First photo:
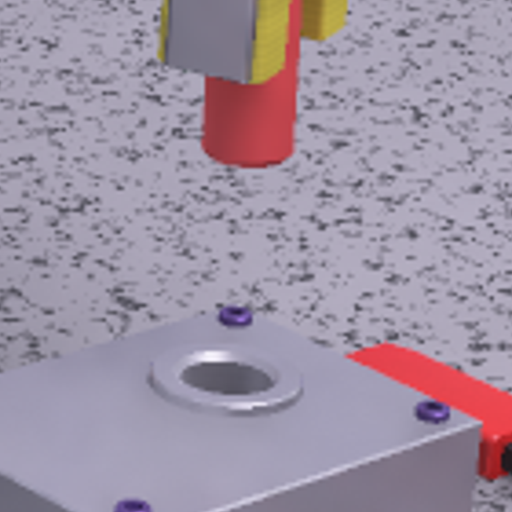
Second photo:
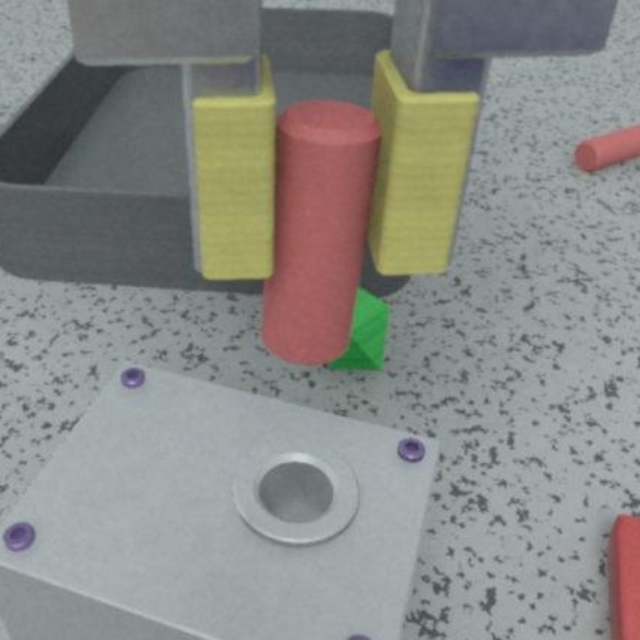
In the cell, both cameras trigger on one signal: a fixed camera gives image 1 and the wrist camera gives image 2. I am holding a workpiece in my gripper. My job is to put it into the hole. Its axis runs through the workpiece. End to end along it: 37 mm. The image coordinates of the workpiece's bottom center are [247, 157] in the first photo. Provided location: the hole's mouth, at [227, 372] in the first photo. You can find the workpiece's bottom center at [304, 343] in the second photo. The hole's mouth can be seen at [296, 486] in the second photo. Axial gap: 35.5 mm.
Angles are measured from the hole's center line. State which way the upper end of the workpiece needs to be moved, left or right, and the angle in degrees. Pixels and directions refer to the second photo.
Left, 3 degrees

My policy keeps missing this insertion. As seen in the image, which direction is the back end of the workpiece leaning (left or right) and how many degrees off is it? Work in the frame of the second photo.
Right, 3 degrees

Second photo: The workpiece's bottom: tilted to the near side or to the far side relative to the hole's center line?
near side

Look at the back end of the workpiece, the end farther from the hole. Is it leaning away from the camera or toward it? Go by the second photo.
Away

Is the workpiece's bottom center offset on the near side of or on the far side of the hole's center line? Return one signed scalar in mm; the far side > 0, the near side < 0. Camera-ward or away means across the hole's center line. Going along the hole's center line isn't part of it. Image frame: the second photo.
0

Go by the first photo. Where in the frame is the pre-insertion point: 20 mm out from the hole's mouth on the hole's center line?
[238, 252]

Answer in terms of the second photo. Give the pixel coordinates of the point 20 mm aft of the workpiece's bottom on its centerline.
[317, 230]

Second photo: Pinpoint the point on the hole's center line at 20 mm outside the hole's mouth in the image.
[300, 412]

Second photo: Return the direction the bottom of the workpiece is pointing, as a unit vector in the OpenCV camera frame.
[-0.05, 0.82, 0.57]

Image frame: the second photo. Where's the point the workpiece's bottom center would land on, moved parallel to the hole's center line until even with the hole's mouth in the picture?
[296, 486]

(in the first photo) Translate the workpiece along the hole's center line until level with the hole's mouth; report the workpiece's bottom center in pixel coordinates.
[227, 372]
